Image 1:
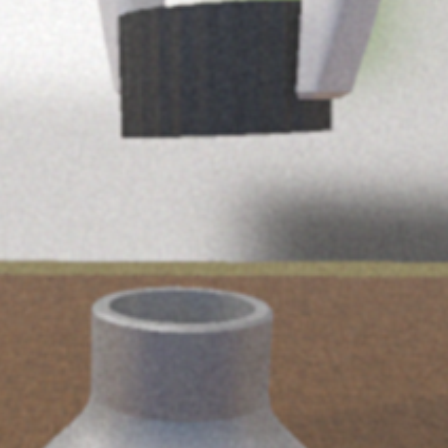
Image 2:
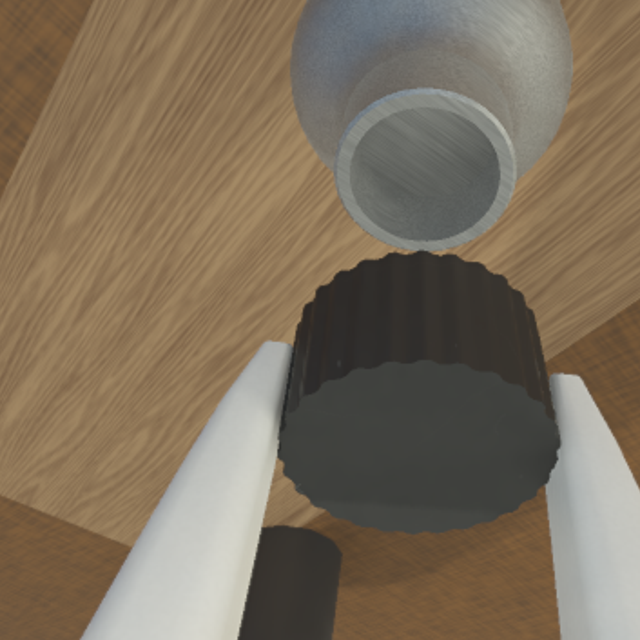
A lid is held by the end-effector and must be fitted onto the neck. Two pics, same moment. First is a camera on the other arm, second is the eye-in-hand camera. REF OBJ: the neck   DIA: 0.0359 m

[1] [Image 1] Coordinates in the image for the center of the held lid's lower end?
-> (225, 134)

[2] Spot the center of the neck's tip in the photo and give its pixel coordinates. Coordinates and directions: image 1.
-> (181, 305)

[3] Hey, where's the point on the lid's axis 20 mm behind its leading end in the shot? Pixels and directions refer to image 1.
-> (224, 32)

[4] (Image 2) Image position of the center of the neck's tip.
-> (424, 179)

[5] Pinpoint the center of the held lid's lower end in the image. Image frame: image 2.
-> (416, 349)

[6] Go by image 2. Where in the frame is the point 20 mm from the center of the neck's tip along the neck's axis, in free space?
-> (421, 239)

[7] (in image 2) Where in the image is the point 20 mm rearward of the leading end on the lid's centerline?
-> (417, 440)

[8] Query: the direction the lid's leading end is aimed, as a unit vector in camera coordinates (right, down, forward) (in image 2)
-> [0.02, -0.70, 0.72]

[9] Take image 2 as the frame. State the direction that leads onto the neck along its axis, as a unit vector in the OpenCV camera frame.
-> [0.07, -0.70, 0.71]

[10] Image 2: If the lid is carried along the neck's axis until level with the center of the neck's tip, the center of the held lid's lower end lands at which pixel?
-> (422, 236)

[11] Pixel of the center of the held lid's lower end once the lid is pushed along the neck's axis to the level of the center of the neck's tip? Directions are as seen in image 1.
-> (219, 294)

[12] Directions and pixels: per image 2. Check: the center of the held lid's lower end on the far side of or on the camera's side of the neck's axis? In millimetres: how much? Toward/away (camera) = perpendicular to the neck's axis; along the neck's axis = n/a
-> far side, 14 mm

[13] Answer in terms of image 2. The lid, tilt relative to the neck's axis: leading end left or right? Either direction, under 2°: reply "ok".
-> left

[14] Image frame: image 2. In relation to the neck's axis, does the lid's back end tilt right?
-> yes

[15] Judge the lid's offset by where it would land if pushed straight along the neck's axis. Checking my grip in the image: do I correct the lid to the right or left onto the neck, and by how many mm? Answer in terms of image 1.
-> Left, 8 mm

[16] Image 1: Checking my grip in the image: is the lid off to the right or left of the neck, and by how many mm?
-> Right, 8 mm
